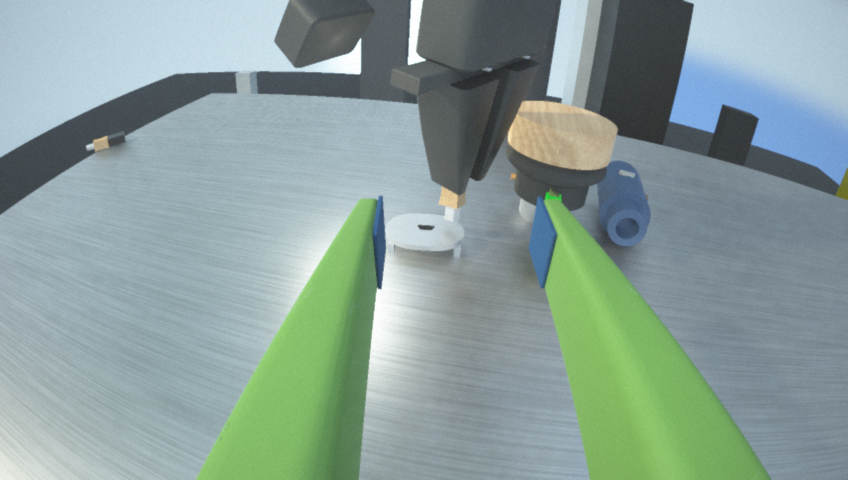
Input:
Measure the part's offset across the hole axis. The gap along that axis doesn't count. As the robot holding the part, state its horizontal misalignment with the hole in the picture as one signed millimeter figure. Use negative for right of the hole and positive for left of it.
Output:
-11.6 mm

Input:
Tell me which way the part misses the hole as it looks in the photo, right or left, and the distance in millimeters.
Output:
Right, 11.6 millimeters

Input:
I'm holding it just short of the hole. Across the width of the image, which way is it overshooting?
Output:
To the right.

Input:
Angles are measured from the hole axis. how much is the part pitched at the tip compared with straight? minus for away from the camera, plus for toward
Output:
+10.0°

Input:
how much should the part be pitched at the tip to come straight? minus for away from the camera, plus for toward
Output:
-10.0°

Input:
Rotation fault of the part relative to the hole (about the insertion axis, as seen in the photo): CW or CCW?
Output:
CW

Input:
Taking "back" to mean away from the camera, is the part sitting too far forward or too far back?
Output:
too far back

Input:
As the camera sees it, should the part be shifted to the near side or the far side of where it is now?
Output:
the near side

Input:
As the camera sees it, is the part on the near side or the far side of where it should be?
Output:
the far side
